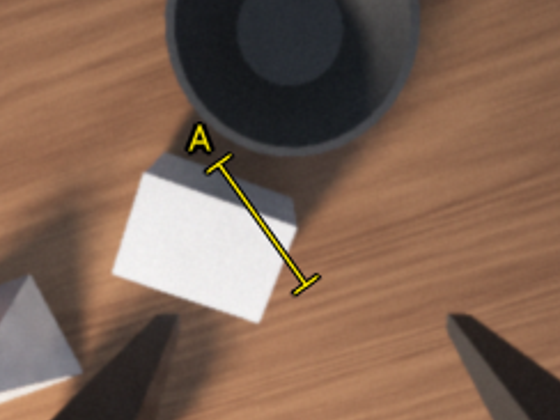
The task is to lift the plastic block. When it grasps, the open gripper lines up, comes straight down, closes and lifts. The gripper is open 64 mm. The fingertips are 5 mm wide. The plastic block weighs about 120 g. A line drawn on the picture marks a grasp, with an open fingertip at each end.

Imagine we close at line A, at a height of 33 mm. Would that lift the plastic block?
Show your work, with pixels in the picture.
Open fingertips: (218, 163) and (305, 284)
Way in: clear.
The fingers overlap it by 14 mm from their tips.
They meet a corner or a slope.
That's too steep for friction to hold.
Answer: No.
